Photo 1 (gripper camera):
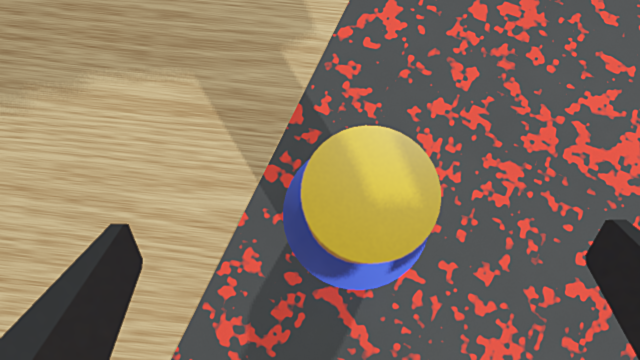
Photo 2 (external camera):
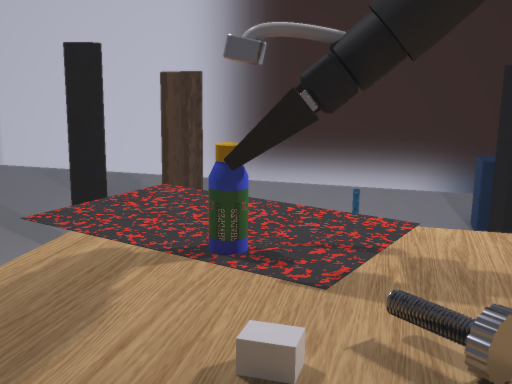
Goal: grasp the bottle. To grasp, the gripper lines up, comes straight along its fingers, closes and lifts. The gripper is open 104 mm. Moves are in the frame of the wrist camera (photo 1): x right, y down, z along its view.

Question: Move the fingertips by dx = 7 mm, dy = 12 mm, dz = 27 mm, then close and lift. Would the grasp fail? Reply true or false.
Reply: true

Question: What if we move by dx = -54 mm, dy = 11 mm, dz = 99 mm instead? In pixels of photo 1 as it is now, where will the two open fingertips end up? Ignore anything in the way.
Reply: (116, 232) and (337, 230)

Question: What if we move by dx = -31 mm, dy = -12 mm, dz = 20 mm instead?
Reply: (57, 185) and (433, 182)

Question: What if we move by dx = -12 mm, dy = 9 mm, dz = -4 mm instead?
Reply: (71, 286) and (550, 282)

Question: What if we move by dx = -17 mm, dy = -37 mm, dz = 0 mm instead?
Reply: (60, 78) and (519, 74)

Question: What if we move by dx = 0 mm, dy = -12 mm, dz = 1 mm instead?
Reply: (135, 190) and (590, 186)

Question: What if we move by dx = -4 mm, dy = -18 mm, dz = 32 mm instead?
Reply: (169, 166) and (510, 163)

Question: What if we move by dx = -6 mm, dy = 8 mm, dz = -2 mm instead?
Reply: (104, 281) and (575, 277)
